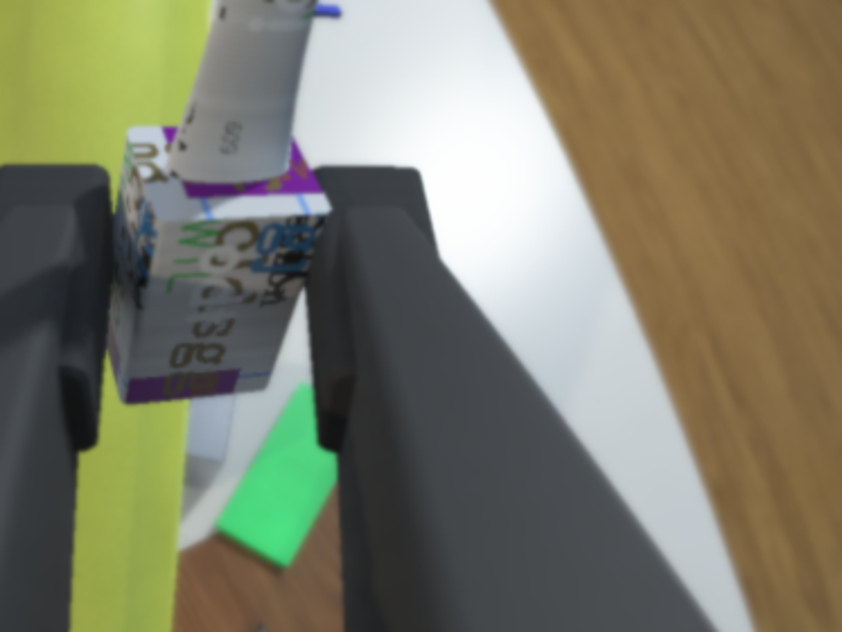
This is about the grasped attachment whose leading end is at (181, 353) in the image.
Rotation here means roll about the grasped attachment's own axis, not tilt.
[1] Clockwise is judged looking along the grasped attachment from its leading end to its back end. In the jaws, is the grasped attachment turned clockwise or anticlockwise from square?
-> Clockwise
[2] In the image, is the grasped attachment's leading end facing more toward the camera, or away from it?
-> Away
